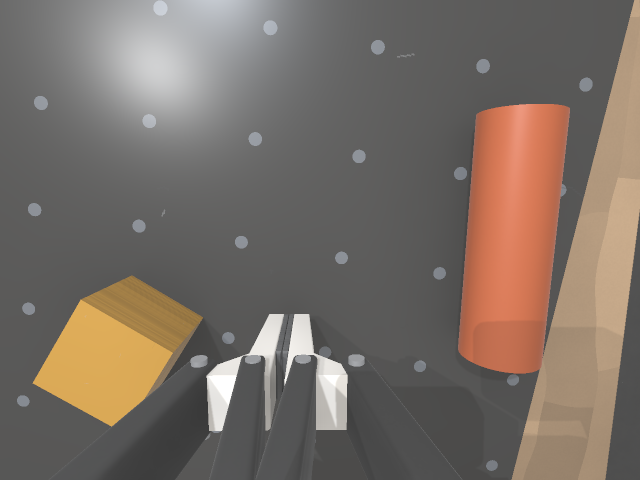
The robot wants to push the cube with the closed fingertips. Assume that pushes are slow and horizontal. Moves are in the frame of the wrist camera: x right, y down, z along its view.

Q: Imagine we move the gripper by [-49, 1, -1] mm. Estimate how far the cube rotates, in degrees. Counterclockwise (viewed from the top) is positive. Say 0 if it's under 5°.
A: 13
